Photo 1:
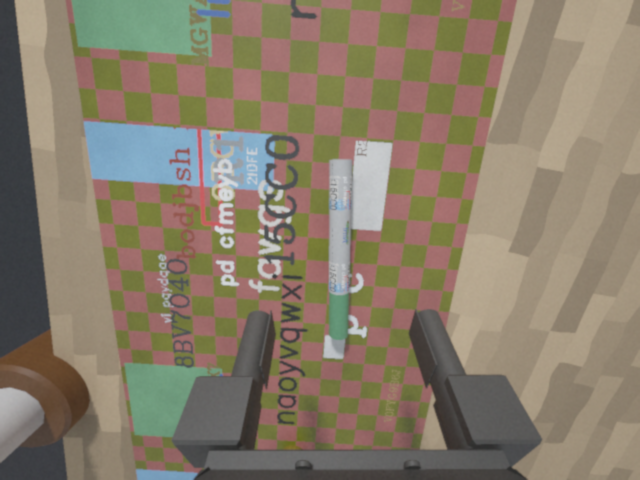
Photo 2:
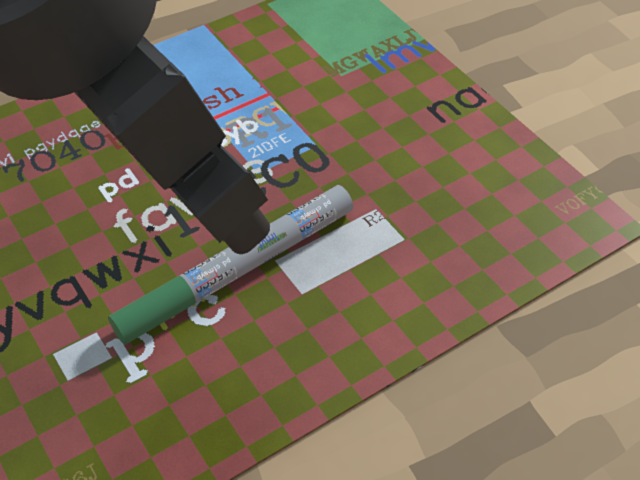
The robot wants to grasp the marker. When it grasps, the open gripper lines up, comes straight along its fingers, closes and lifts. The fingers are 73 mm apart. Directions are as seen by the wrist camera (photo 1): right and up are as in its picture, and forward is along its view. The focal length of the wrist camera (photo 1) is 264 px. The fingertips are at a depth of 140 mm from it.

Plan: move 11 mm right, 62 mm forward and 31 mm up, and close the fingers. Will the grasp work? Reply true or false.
true

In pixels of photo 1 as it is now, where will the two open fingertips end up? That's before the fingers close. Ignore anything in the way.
(302, 257) and (398, 256)
